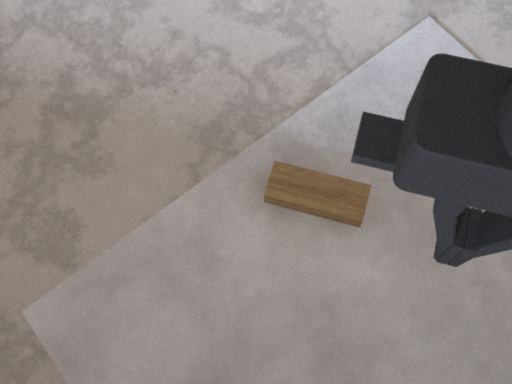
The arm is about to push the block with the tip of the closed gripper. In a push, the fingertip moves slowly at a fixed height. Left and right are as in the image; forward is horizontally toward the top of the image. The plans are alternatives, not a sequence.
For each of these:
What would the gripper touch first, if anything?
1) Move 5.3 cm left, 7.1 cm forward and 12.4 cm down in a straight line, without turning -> The block
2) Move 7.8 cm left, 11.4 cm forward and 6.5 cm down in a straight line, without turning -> Nothing
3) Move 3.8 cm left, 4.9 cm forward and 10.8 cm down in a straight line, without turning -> The block
